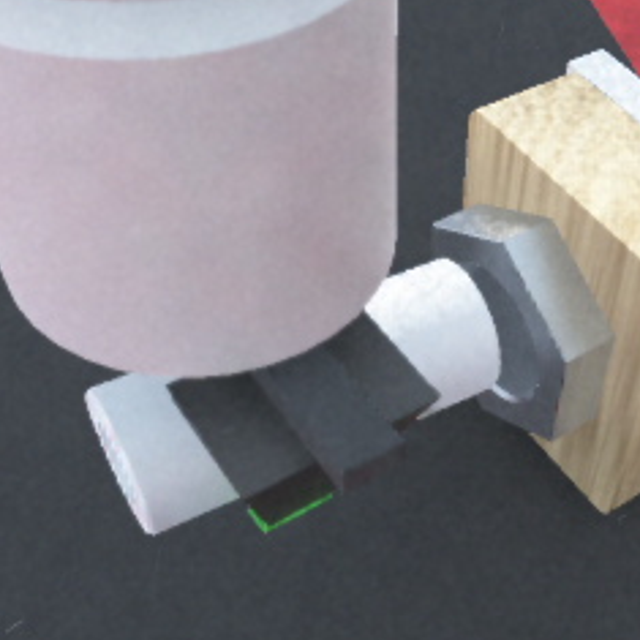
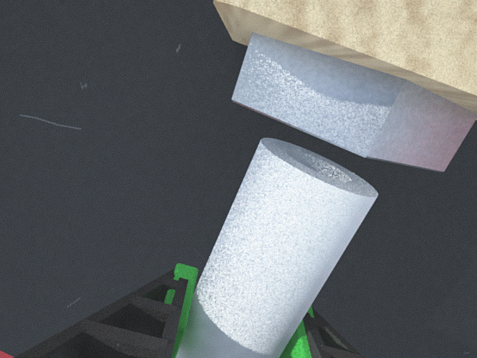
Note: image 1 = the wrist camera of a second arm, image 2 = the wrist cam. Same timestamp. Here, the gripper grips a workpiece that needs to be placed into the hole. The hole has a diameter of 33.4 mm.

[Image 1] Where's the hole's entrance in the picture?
(490, 333)
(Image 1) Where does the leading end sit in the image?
(462, 325)
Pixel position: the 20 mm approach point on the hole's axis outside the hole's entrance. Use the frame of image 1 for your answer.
(418, 369)
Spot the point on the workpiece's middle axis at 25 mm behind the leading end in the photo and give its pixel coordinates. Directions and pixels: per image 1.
(362, 365)
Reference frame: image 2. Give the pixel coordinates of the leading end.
(317, 164)
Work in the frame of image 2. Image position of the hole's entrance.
(324, 125)
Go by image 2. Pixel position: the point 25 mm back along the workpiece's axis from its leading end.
(275, 246)
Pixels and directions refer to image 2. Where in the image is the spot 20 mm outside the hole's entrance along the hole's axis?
(295, 192)
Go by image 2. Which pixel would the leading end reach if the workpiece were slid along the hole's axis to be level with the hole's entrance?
(332, 131)
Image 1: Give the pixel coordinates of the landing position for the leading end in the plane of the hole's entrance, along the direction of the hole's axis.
(493, 310)
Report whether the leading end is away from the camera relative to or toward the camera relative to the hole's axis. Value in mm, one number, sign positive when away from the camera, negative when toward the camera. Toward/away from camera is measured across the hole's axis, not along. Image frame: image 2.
-7
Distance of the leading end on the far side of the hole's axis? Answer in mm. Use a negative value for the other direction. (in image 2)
-7
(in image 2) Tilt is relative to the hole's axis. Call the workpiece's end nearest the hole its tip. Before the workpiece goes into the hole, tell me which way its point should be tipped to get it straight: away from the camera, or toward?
Toward
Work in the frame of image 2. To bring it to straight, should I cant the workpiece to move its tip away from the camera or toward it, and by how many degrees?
Tip toward the camera, 2°
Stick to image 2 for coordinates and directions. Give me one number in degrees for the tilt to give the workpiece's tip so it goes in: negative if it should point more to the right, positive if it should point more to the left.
+3°
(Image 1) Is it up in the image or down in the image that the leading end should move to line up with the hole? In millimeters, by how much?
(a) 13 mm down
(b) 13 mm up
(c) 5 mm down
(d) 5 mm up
c
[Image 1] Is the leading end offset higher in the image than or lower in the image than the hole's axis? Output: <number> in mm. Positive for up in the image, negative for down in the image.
+5
